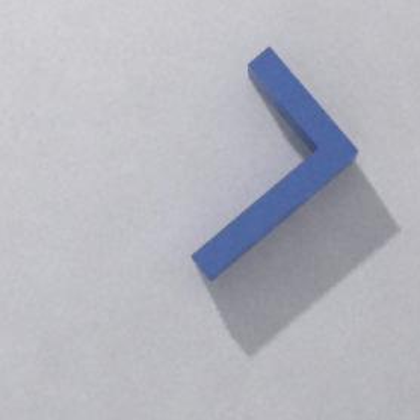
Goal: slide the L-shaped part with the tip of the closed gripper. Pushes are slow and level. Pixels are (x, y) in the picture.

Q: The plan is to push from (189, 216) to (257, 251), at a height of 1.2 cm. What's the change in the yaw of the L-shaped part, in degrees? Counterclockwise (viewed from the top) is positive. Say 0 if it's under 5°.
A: 21
